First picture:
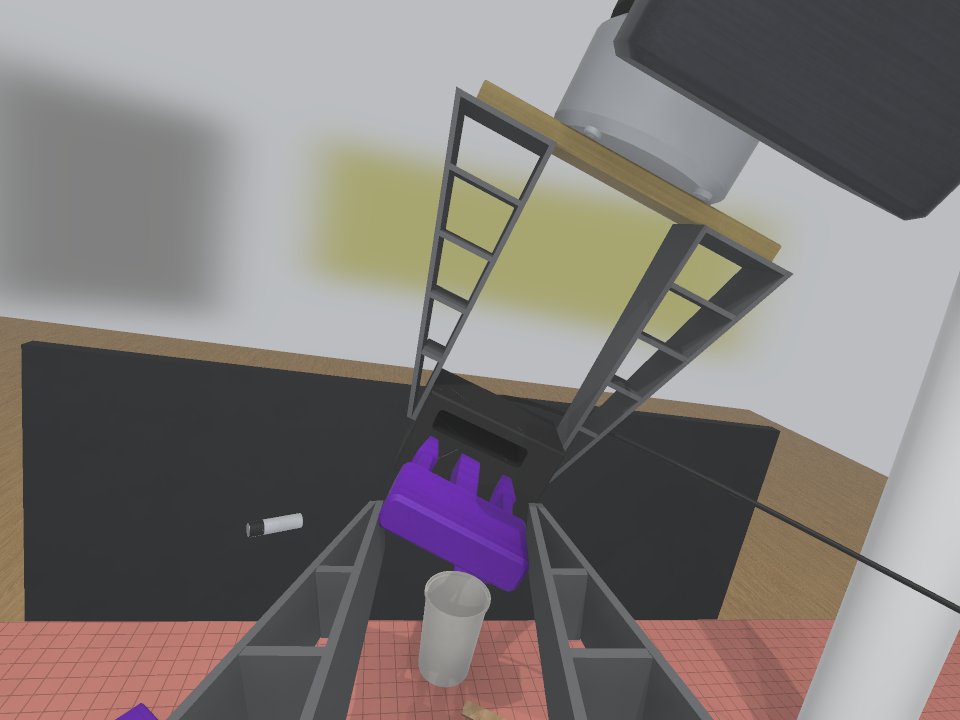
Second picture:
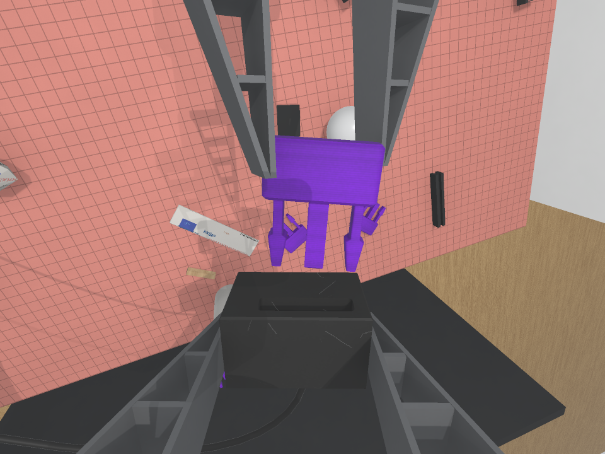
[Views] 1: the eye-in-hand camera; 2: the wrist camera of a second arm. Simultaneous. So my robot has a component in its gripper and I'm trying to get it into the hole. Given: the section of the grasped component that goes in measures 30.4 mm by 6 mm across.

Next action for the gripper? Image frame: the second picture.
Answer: Tilt the component's rear end 3° to the left, pivoting on its leading end. Shift the component 2.2 mm to the left and 4.5 mm toward the viewer. Then guide it straight in.
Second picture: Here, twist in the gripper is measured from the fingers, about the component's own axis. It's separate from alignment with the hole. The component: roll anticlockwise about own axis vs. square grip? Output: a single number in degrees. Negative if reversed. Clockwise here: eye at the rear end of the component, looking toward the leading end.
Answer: -27
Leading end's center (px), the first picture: (466, 465)
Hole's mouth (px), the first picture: (480, 439)
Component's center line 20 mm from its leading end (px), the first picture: (460, 499)
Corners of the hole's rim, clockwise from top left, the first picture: (440, 408), (529, 450), (518, 469), (430, 427)
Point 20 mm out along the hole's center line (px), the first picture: (480, 468)
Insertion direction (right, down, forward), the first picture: [0.00, -0.24, 0.97]
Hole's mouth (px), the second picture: (306, 304)
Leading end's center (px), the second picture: (313, 264)
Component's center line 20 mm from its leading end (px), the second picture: (318, 207)
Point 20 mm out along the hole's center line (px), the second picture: (306, 249)
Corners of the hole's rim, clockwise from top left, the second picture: (259, 297), (351, 298), (355, 311), (256, 310)
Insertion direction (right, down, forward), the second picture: [-0.01, 0.94, 0.35]
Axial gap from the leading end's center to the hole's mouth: 12.5 mm
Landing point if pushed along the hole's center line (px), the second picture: (312, 296)
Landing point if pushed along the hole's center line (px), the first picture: (467, 447)
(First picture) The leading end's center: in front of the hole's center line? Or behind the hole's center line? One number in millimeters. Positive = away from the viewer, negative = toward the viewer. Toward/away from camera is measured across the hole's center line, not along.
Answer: +3.0
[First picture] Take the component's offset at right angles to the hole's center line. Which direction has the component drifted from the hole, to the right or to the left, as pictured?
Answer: It has drifted to the left.
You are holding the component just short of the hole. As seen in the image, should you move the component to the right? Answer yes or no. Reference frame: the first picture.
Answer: Yes
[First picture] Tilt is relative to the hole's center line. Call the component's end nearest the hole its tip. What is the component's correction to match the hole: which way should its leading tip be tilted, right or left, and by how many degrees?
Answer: Left, 3 degrees
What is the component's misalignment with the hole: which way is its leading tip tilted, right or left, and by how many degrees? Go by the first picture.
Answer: Right, 3 degrees
